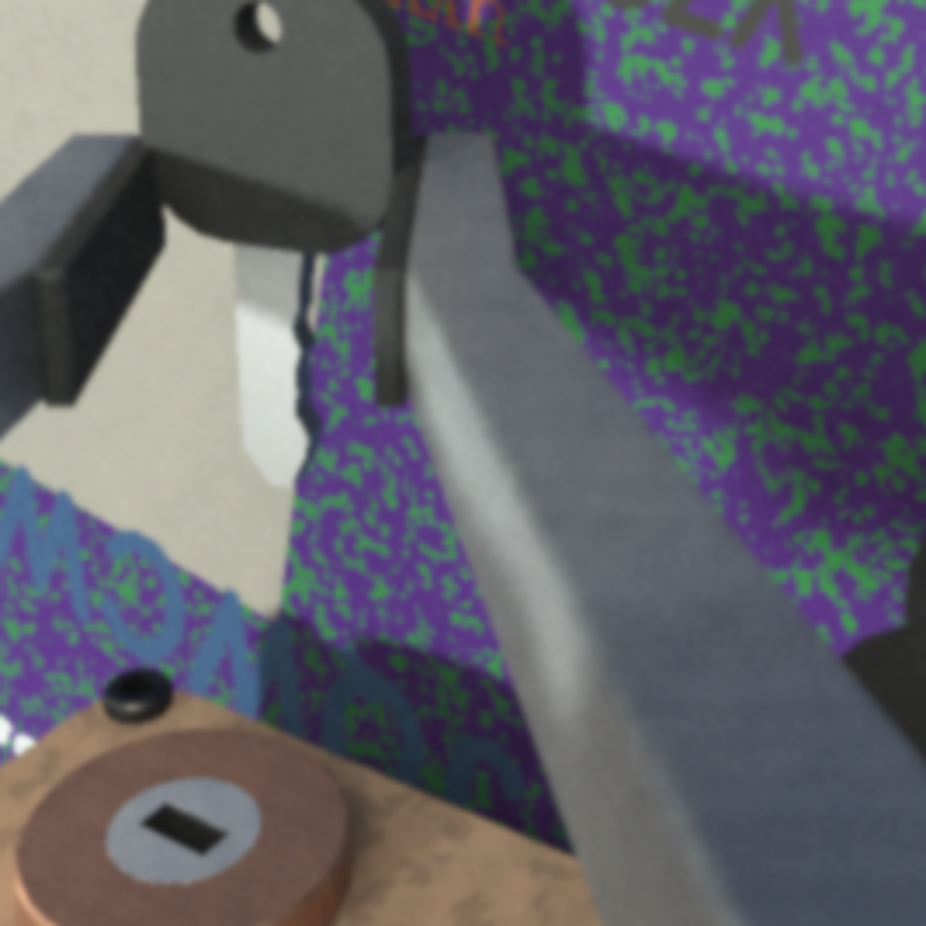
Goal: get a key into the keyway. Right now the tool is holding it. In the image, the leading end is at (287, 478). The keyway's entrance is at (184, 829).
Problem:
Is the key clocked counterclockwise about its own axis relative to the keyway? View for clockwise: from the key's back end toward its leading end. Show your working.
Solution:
Across its leading end, its midline runs from (276, 476) to (297, 480)
Matched to the keyway, that would run from (278, 475) to (296, 481)
So it's rolled about 11° counterclockwise
Answer: yes

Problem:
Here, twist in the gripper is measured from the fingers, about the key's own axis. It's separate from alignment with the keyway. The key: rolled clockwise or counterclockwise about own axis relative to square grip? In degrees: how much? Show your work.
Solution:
Across its leading end, its midline runs from (276, 476) to (297, 480)
Square in the fingers, that would run from (275, 478) to (299, 478)
So it's rolled about 22° clockwise
Answer: clockwise, 22 deg

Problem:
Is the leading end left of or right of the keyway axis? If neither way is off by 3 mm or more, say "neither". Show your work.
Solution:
Leading end at (287, 478), keyway at (184, 829)
Gap along the axis ≈ 28.0 mm
Pushed straight in, it lands at (299, 771)
Its miss has a component of 118.1 px right
Scale that way ≈ 12.11 px/mm
Offset = 118.1 / 12.11 = 9.8 mm
Answer: right

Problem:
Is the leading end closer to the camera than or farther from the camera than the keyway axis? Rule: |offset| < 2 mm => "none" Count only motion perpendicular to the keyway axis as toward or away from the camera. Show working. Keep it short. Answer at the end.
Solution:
Leading end at (287, 478), keyway at (184, 829)
Gap along the axis ≈ 28.0 mm
Pushed straight in, it lands at (299, 771)
Its miss has a component of 42.5 px farther from the camera
Scale that way ≈ 7.83 px/mm
Offset = 42.5 / 7.83 = 5.4 mm
Answer: farther

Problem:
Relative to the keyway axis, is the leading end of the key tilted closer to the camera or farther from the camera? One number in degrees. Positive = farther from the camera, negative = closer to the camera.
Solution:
0
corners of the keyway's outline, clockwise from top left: (138, 825), (166, 801), (231, 833), (203, 857)
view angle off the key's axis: 62 deg
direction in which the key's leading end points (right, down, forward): [0.00, 0.96, 0.26]
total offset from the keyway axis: 11.2 mm
